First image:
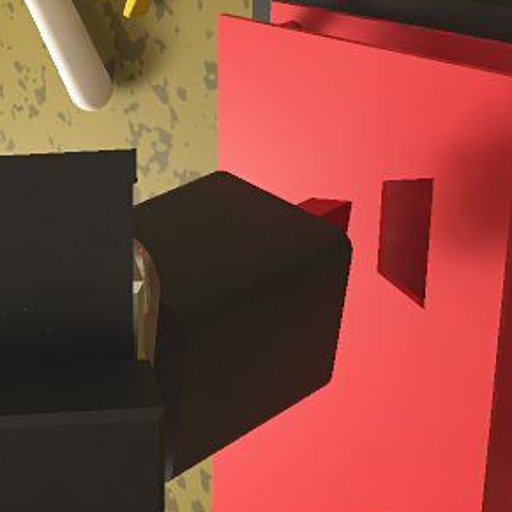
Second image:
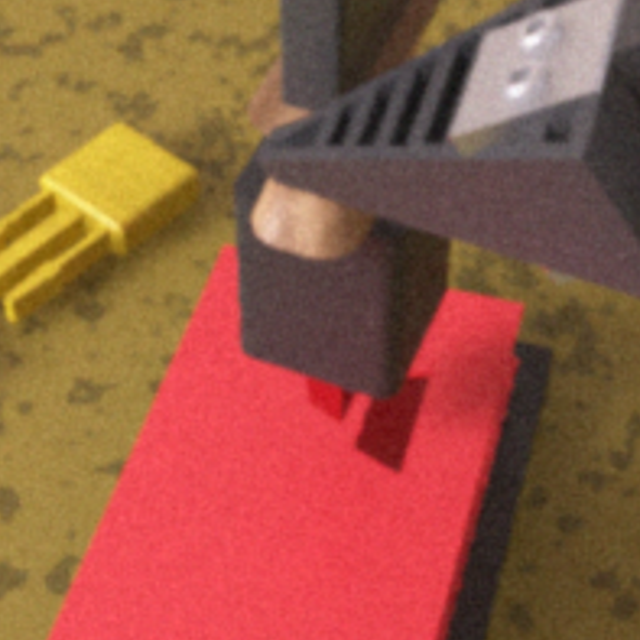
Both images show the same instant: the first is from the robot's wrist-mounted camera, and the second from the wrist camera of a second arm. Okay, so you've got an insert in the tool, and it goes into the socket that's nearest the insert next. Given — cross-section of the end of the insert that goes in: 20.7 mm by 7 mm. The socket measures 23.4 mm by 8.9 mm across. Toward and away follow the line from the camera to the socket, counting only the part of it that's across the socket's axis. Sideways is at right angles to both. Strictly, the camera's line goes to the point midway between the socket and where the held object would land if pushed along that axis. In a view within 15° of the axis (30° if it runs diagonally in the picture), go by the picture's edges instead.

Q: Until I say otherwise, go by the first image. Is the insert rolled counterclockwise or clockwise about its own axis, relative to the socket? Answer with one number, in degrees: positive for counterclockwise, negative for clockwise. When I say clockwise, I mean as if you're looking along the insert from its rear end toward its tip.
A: -6
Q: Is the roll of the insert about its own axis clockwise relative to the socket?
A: Yes
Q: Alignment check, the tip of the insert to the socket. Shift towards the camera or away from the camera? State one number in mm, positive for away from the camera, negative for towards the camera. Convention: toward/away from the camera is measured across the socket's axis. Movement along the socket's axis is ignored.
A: -6.8
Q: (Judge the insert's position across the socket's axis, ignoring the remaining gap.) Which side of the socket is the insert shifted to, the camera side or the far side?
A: The far side, 6.8 mm.
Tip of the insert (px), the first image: (326, 246)
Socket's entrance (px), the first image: (403, 235)
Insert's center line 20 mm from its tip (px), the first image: (247, 285)
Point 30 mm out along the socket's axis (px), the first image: (287, 296)
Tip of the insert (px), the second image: (344, 375)
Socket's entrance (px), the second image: (391, 415)
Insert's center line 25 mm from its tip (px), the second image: (345, 272)
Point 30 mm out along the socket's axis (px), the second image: (394, 296)
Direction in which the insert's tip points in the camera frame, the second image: [0.05, 0.71, 0.71]
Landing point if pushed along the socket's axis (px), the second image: (344, 412)
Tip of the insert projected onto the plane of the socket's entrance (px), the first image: (361, 228)
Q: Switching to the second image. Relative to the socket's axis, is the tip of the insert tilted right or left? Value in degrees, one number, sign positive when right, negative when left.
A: -1
